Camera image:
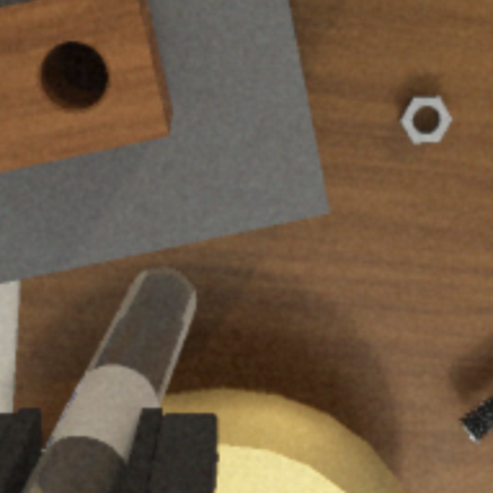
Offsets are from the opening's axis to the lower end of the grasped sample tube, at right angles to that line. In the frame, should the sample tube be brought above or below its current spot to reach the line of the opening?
Above

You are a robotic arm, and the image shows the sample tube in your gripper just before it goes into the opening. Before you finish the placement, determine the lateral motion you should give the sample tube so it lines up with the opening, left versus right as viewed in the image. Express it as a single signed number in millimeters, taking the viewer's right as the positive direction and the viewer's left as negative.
-14.7 mm

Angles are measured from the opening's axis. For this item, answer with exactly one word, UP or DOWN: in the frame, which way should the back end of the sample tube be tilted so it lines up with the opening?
UP

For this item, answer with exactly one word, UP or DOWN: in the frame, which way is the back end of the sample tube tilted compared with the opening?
DOWN

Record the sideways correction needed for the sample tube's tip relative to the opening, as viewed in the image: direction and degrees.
Left, 8°

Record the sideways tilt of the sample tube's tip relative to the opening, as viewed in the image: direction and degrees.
Right, 8°

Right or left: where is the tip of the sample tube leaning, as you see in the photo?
right
